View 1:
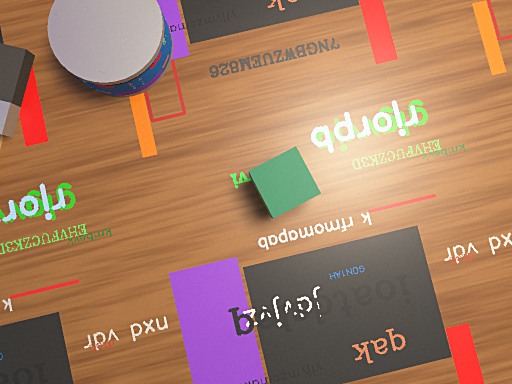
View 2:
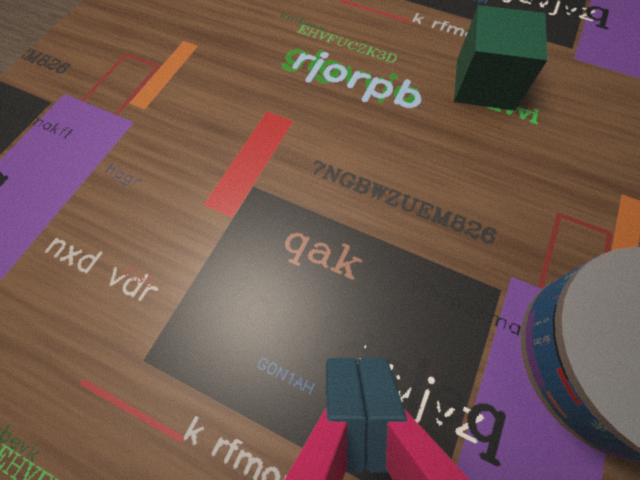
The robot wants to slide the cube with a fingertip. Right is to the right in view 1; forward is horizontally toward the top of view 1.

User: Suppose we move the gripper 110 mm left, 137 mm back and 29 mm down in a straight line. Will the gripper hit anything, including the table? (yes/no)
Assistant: yes
